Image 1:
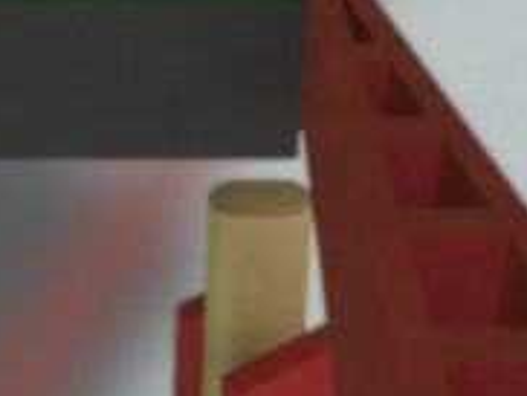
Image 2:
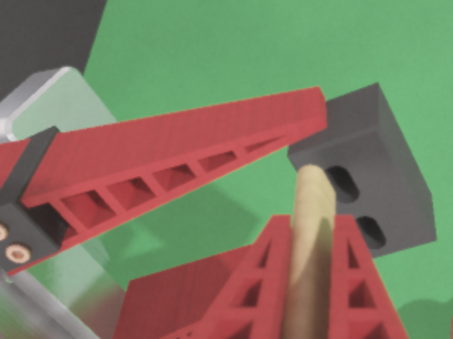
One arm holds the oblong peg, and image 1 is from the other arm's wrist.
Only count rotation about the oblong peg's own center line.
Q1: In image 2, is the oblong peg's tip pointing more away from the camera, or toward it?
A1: Away

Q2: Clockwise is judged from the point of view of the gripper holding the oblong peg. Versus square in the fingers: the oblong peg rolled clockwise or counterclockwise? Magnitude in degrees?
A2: Counterclockwise, 23°
